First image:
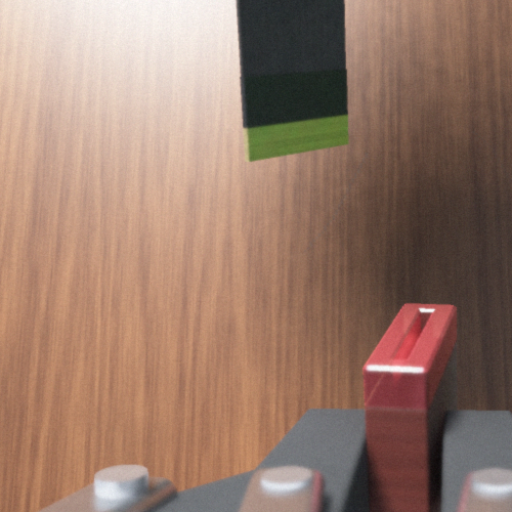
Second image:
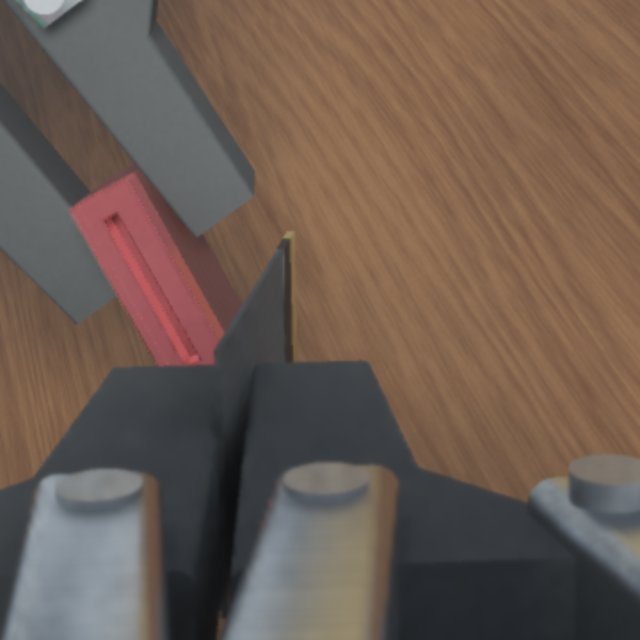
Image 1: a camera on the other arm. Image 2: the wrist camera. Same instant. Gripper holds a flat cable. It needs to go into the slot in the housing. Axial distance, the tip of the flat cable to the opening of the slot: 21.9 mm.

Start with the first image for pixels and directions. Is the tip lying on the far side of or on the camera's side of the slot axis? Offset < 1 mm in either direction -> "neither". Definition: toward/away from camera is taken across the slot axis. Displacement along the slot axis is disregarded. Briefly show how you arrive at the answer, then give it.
The first image: tip at (300, 152), slot at (414, 332)
The second image: tip at (292, 322), slot at (151, 291)
Let g be the gap along the axis, d the offset away from the first image's camera, and s the offset to the right in the first image
s ≈ -13.6 mm
In the first image it looks 23.7 mm out along the axis: 0.94 g + 0.33 d + 0.02 s = 23.7
In the second image it looks 13.1 mm across the axis (right is positive): 0.97 d - 0.23 s = 13.1
Solving: g = 21.9 mm, d = 10.3 mm
So: Far side
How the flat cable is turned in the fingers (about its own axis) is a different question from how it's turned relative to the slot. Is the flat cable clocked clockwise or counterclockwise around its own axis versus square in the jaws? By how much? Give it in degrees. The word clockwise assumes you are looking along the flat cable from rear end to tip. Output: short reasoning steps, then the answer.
Across its tip, its midline runs from (247, 161) to (346, 144)
Square in the fingers, that would run from (247, 161) to (346, 144)
So it's rolled about 0°
So: 0°
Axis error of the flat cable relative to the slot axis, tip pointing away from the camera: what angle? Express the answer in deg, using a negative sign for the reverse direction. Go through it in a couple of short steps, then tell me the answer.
If it were straight, the flat cable would be seen about 83° from end-on
It's seen about 80° from end-on
Its rear end leans 83 - 80 = 3° towards the camera, so its tip points away from the camera
So: 3
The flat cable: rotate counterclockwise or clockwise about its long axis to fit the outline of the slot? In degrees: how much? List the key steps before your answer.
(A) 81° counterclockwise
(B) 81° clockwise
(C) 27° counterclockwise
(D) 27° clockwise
Across its tip, its midline runs from (247, 161) to (346, 144)
Matched to the slot, that would run from (277, 164) to (319, 141)
So it's rolled about 27° clockwise
So: C
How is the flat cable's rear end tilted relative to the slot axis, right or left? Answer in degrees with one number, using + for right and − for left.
1
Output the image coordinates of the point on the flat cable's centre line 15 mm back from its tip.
(295, 30)
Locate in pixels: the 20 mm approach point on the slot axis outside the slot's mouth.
(410, 176)
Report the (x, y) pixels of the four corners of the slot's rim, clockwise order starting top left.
(420, 309), (432, 309), (406, 358), (392, 358)
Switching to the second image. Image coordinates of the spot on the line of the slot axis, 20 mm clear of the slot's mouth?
(122, 335)
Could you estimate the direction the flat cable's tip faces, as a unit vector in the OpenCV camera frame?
[0.06, -0.11, 0.99]
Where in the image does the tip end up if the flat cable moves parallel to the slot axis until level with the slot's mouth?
(302, 275)
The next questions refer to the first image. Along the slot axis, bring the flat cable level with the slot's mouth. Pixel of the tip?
(309, 312)
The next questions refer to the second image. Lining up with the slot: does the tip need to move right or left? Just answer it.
Left
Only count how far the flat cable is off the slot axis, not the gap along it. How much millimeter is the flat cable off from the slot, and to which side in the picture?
17.0 mm to the right
